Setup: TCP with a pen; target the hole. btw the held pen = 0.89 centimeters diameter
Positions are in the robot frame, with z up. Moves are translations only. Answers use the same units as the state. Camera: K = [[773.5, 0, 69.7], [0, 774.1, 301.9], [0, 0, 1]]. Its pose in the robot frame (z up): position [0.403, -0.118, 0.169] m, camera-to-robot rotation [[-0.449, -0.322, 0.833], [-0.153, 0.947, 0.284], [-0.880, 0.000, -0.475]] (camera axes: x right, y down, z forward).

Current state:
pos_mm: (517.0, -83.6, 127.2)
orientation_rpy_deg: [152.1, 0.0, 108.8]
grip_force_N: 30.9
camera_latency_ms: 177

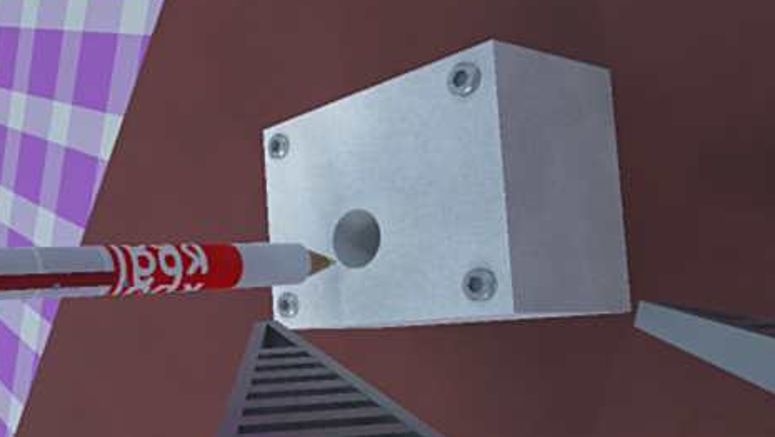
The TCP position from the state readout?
(517.0, -83.6, 127.2)
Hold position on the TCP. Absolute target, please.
(517.0, -83.6, 127.2)
